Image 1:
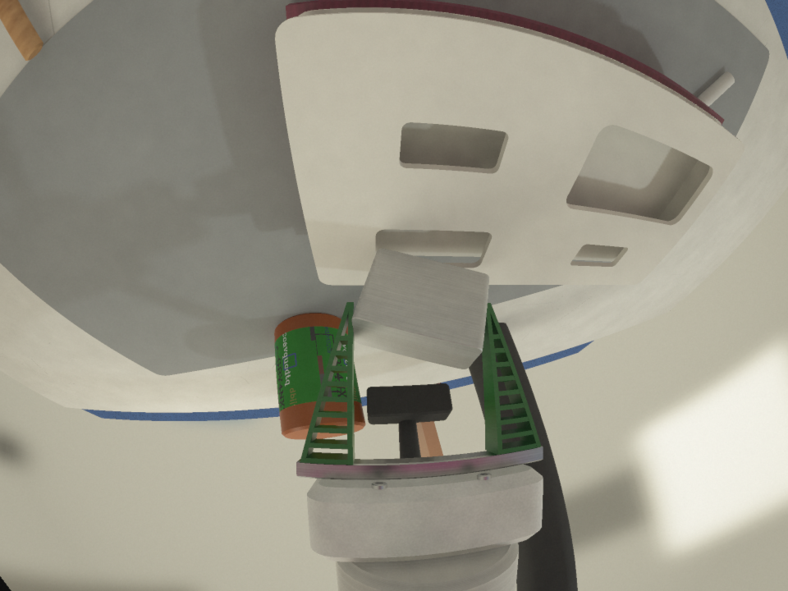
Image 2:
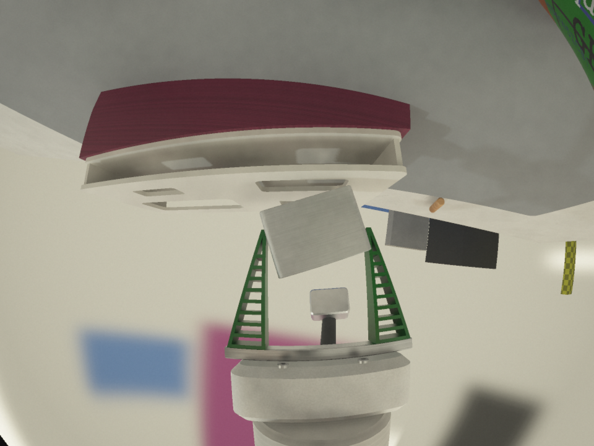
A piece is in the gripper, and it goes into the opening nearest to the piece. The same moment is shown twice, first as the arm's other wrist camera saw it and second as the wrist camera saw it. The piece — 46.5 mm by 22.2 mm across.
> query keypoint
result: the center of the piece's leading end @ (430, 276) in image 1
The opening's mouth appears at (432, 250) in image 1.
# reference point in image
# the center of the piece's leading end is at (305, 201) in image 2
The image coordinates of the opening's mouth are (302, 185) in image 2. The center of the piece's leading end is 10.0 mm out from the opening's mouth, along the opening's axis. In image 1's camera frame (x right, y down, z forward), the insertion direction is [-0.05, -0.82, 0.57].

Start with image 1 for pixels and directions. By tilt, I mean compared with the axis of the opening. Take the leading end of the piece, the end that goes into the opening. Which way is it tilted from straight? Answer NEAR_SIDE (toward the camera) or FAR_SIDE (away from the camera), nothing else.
FAR_SIDE

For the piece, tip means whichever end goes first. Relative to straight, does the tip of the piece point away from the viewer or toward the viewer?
away

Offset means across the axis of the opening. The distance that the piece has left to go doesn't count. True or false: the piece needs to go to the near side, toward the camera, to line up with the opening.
True

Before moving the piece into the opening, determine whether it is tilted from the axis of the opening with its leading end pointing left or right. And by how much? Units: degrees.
15 deg right

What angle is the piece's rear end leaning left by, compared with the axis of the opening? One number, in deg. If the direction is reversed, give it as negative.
15

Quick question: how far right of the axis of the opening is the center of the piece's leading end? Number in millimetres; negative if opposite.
-2.6

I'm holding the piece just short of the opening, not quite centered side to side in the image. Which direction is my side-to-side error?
Leftward.
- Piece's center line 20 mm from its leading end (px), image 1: (420, 317)
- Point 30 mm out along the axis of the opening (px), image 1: (441, 311)
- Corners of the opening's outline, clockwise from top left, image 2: (253, 181), (350, 179), (342, 190), (262, 192)
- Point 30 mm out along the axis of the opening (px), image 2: (303, 241)
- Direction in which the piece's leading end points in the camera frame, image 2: [-0.29, -0.95, 0.13]
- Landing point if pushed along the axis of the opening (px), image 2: (304, 183)
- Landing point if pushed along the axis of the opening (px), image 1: (427, 258)
